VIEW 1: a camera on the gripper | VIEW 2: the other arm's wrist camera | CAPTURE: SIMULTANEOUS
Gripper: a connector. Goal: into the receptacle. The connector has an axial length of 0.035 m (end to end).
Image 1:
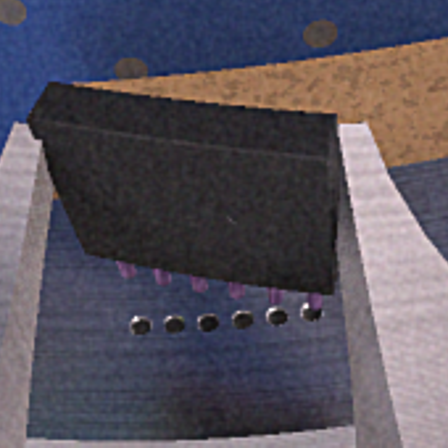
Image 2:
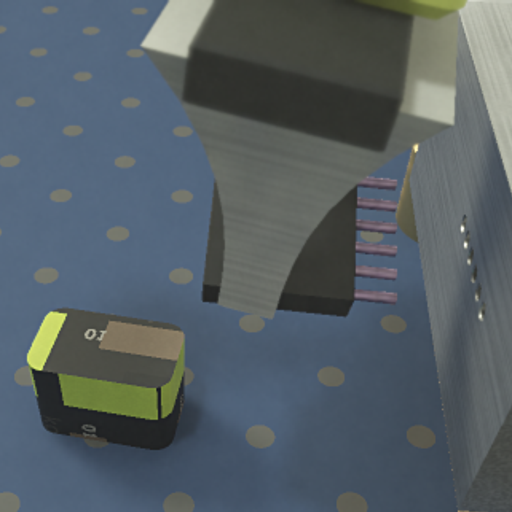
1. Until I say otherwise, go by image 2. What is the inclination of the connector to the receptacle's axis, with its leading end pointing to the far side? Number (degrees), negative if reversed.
2
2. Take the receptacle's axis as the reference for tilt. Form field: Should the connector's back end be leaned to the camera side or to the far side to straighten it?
The back end should be leaned 2° to the far side.
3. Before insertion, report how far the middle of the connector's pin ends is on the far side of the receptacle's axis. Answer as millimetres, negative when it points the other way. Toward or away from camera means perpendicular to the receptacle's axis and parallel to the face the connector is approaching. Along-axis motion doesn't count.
-2
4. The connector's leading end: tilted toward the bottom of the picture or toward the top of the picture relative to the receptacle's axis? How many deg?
2° down
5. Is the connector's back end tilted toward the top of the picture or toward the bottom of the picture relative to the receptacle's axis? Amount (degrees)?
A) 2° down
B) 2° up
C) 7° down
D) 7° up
B
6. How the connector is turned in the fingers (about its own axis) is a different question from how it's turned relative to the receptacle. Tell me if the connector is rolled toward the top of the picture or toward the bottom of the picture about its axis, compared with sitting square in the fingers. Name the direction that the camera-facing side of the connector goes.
down
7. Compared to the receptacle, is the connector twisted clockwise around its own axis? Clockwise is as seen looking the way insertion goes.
yes
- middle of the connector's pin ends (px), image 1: (218, 289)
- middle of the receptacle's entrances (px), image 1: (225, 321)
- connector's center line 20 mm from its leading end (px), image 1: (196, 204)
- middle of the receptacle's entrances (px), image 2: (472, 264)
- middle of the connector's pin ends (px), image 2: (395, 240)
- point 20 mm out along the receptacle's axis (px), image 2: (365, 257)
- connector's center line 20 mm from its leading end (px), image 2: (288, 228)
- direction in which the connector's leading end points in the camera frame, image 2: [0.99, 0.11, 0.00]
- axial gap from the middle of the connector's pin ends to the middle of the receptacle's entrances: 15 mm
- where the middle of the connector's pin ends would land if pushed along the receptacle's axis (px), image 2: (477, 245)
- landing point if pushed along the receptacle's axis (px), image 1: (231, 342)
